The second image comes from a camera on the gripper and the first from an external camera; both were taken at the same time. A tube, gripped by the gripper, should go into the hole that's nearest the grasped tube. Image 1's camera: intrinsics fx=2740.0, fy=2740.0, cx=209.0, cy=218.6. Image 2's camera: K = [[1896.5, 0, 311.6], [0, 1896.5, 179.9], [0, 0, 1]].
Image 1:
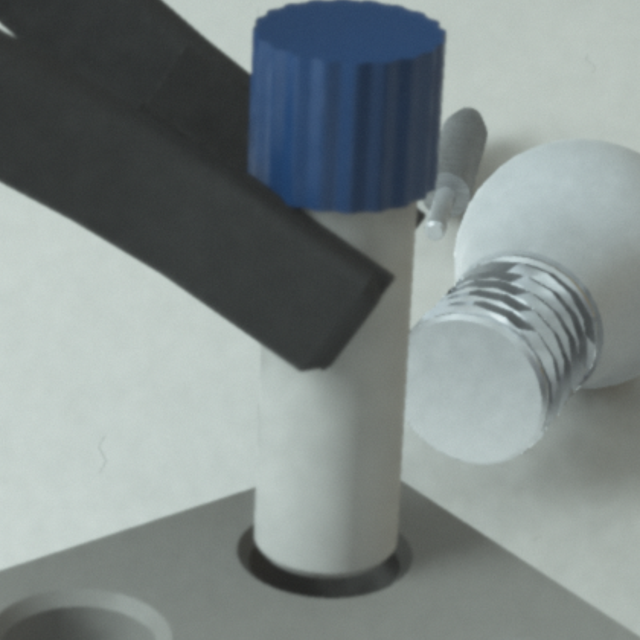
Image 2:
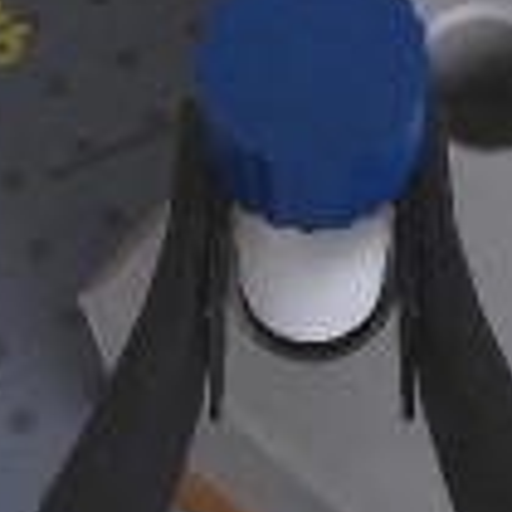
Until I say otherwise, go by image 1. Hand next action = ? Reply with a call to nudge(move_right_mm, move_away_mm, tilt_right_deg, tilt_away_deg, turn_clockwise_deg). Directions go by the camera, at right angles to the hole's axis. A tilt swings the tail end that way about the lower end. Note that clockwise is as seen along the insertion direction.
nudge(0.0, 0.0, 0, 0, 0)
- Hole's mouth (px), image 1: (324, 552)
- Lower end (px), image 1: (325, 545)
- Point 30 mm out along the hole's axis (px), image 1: (337, 283)
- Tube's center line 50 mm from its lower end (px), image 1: (347, 82)
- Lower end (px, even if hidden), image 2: (312, 276)
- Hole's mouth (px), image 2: (312, 278)
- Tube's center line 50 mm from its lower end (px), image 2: (312, 84)
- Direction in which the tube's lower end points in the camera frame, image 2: [0.00, 0.35, 0.94]
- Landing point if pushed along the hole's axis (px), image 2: (312, 278)
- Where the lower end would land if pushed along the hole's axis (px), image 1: (324, 552)
